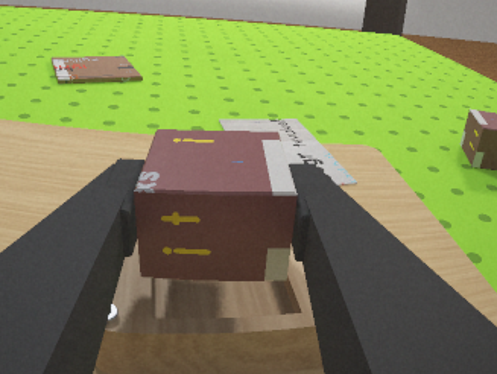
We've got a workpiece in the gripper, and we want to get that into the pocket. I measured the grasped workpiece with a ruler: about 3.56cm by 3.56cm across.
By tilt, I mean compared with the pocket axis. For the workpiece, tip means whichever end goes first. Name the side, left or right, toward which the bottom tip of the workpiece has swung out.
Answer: right

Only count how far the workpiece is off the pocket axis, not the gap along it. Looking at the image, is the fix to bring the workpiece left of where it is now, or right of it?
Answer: The fix is to bring it right.

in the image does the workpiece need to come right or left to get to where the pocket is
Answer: right

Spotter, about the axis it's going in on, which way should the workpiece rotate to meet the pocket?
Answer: Counterclockwise

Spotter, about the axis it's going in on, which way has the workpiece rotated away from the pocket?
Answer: Clockwise

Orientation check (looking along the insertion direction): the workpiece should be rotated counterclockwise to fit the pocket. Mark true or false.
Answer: True
